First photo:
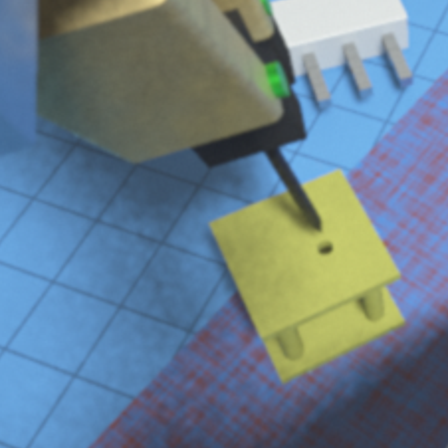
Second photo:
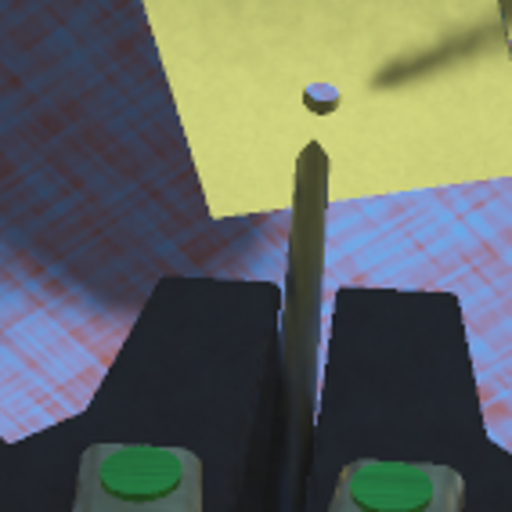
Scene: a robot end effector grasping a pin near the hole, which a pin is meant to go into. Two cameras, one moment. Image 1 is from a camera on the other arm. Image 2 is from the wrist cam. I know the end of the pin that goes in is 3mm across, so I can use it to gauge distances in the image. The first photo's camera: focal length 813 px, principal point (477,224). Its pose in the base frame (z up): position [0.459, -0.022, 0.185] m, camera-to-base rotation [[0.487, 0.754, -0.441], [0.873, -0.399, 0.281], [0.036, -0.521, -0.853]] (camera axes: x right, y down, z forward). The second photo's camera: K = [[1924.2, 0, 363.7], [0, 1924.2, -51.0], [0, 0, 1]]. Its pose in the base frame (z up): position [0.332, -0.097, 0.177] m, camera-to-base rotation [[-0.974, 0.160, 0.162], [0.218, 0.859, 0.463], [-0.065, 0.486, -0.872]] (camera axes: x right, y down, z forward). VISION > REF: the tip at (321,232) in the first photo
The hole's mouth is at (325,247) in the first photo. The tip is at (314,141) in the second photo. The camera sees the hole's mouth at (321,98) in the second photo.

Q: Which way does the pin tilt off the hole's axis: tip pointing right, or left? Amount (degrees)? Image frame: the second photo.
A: left, 2°

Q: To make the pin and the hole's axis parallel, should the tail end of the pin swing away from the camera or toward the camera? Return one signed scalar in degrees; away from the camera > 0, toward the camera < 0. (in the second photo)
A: 11
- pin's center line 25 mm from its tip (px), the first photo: (280,164)
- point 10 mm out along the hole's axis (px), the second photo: (311,160)
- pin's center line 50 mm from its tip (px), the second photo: (291,459)
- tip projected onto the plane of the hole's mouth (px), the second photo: (320,98)
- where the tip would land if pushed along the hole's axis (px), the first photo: (325,247)
